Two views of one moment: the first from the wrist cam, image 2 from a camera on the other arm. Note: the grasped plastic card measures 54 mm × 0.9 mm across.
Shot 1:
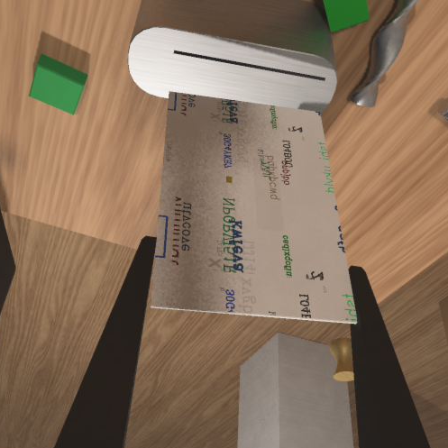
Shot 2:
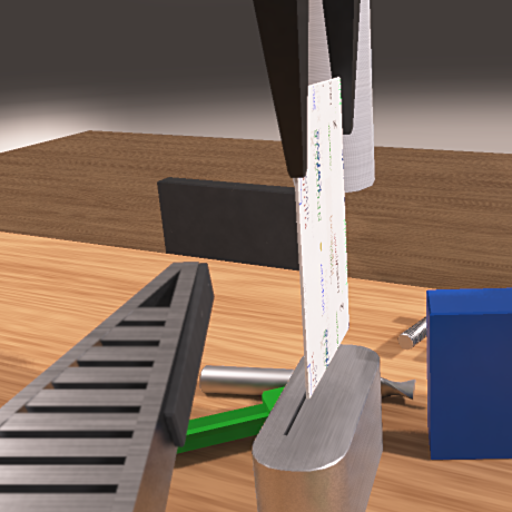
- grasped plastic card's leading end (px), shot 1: [245, 102]
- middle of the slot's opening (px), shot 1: [250, 65]
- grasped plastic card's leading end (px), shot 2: [330, 359]
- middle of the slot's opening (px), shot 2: [309, 388]
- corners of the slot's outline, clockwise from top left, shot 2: [326, 351], [329, 351], [288, 433], [284, 433]
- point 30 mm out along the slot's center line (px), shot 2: [303, 302]
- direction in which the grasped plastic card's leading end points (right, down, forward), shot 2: [0.03, 0.96, 0.27]
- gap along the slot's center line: 11 mm
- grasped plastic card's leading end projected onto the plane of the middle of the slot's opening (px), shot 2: [331, 389]
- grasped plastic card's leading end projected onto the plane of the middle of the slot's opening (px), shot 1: [246, 84]
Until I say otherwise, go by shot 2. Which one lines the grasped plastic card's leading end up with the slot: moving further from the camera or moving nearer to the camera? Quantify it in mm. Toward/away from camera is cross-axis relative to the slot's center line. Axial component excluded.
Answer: 2 mm further
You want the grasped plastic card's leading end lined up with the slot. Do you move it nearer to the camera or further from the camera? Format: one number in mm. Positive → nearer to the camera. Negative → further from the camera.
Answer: -2
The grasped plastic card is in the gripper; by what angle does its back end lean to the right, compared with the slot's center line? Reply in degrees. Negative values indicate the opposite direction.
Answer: +1
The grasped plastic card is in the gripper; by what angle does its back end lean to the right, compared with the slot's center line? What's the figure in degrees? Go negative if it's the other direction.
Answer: +1
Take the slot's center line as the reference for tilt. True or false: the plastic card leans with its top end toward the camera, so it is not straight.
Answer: False
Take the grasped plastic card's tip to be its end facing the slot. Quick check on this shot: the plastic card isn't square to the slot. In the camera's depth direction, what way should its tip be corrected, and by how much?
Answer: Away from the camera, 3°
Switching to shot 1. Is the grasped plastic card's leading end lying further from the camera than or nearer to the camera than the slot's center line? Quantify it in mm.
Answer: 7 mm further
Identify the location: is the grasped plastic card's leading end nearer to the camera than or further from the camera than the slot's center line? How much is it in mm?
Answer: 7 mm further
